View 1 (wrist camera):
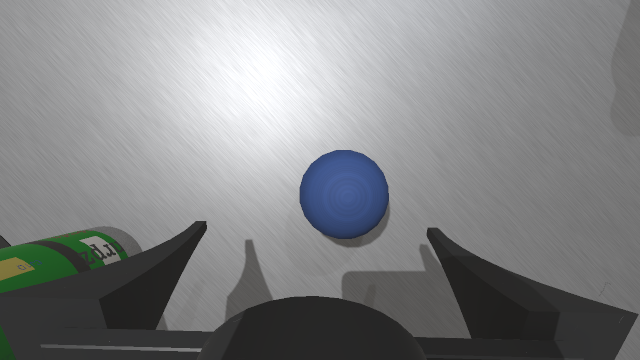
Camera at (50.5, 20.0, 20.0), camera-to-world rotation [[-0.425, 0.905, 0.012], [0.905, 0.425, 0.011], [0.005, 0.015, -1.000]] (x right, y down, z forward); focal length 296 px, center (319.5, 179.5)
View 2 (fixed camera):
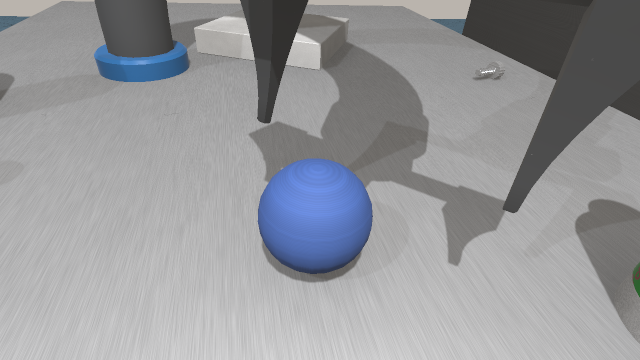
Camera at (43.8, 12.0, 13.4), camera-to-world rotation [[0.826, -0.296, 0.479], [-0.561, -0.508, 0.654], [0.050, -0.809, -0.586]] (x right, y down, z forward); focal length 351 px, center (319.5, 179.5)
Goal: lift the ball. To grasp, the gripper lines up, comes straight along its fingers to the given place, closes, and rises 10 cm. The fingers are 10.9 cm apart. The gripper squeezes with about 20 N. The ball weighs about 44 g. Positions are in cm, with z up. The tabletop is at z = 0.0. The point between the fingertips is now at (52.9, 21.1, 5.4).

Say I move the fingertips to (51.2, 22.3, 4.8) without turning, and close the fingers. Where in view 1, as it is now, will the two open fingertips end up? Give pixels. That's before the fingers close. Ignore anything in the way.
(245, 203) and (457, 209)

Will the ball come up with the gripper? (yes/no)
no

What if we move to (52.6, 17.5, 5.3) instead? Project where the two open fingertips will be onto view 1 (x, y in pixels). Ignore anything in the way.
(145, 189) and (364, 195)

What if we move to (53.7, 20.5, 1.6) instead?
(215, 222) and (390, 227)

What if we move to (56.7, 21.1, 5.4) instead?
(174, 294) and (393, 300)

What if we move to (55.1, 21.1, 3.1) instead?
(205, 252) and (395, 258)

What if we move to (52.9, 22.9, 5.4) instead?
(240, 241) and (459, 247)

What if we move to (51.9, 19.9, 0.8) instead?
(223, 191) and (390, 196)

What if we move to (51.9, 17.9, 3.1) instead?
(178, 179) and (369, 185)

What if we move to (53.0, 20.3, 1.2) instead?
(220, 210) and (391, 215)
